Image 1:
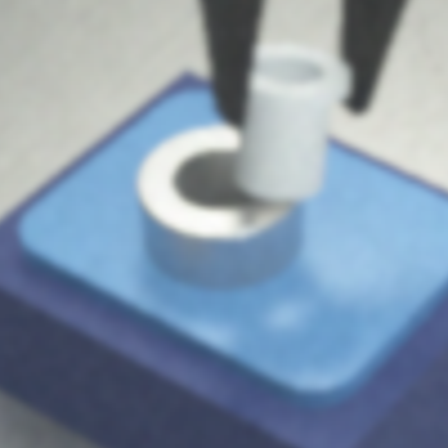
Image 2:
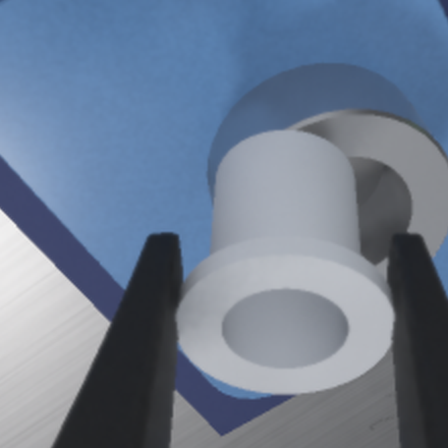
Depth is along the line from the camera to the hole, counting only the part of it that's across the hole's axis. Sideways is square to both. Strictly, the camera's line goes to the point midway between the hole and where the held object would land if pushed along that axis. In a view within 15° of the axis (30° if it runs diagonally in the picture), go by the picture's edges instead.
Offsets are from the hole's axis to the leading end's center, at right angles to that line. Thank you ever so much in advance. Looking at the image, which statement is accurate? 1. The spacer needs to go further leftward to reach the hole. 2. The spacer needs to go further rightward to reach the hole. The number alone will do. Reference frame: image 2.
2
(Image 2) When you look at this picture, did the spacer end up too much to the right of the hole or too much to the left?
left
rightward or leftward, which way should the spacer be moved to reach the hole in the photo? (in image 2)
rightward
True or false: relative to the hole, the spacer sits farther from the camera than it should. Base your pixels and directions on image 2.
False
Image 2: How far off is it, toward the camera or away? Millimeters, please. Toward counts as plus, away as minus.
+8.7 mm
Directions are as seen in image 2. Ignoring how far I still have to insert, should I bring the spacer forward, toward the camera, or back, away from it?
I should bring it back.
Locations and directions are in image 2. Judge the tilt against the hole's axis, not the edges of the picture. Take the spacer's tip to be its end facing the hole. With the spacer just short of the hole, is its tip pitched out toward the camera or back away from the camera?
Out toward the camera
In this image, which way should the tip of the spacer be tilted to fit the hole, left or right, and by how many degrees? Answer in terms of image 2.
Left, 14 degrees
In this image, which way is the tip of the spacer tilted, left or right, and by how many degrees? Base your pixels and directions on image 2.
Right, 14 degrees
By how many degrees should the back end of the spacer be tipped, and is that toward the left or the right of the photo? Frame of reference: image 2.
14°, toward the right.
